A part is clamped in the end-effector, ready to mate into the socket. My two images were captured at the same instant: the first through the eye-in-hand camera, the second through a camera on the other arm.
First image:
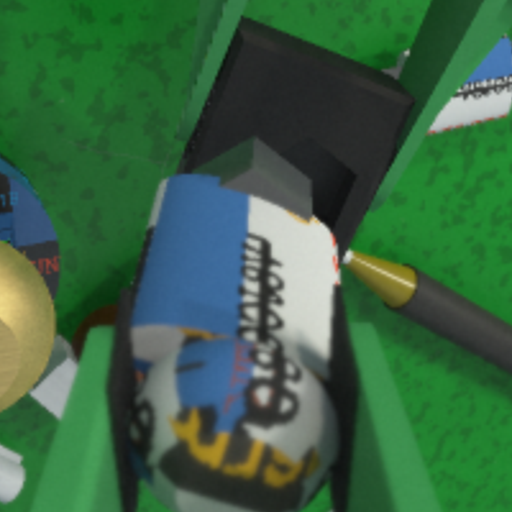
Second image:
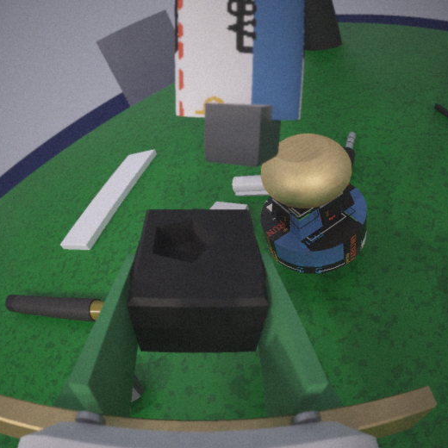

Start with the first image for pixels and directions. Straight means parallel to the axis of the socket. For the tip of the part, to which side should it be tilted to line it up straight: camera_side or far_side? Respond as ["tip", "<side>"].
["tip", "far_side"]
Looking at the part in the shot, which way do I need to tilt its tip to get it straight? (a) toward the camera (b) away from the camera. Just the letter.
b
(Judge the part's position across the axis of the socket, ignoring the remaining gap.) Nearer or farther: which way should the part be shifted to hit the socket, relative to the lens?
Farther
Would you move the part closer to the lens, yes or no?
No
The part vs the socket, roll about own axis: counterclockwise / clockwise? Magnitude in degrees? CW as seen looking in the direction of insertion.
0 degrees
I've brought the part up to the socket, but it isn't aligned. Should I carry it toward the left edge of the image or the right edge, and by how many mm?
The right edge, 8.9 mm
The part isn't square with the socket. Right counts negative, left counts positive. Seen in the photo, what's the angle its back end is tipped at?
5°
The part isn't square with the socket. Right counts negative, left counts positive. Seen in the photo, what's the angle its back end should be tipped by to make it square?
-5°
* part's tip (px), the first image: x=250, y=189
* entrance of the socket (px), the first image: x=305, y=188
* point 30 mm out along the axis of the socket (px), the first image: x=321, y=248
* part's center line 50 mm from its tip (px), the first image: x=234, y=409
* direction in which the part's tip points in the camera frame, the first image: [0.05, -0.51, 0.86]
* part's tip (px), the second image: x=237, y=155
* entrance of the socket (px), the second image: x=182, y=239
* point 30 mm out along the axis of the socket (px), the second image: x=178, y=140
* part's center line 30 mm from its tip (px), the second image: x=241, y=18
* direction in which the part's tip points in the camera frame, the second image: [0.00, 0.86, 0.51]
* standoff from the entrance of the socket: 28.3 mm
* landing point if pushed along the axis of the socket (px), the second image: x=229, y=249
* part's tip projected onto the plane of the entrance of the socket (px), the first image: x=246, y=141
